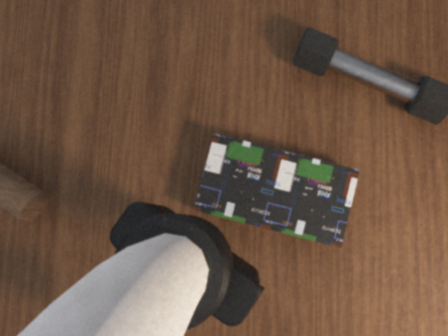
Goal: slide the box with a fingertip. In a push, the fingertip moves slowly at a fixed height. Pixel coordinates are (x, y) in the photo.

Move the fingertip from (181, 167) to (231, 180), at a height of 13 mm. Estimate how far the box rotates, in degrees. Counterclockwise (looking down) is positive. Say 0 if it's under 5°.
0
